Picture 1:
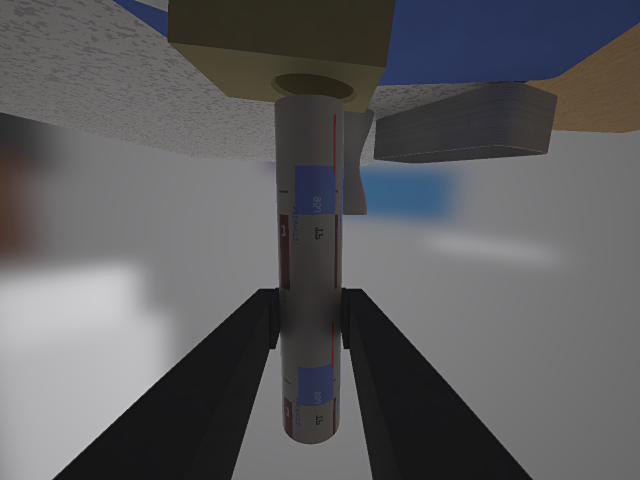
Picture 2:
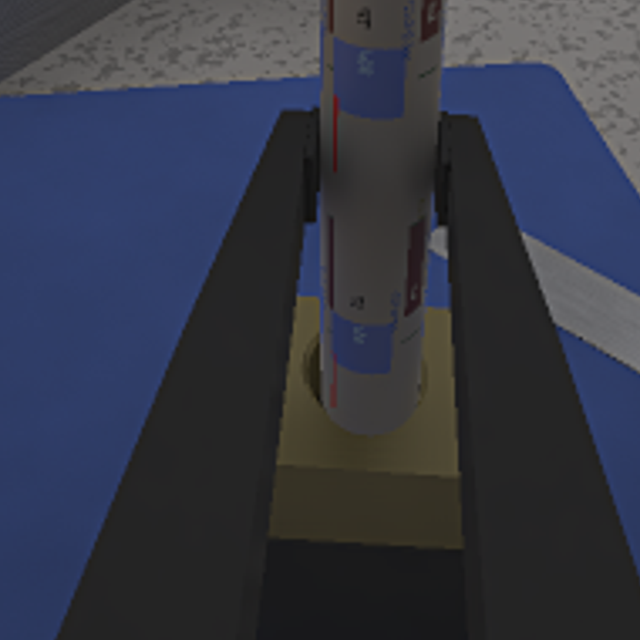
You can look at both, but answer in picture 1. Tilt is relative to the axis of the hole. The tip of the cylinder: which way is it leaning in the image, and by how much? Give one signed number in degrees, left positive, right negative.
7°
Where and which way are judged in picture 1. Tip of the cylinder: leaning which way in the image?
Left
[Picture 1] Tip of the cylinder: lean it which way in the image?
Right
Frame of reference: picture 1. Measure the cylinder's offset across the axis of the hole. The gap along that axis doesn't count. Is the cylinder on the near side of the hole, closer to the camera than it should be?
Yes
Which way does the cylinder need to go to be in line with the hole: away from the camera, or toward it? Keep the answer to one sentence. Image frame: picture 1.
It needs to go away from the camera.
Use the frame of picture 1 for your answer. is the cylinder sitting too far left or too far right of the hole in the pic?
too far left
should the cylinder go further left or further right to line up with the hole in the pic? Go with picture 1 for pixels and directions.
further right
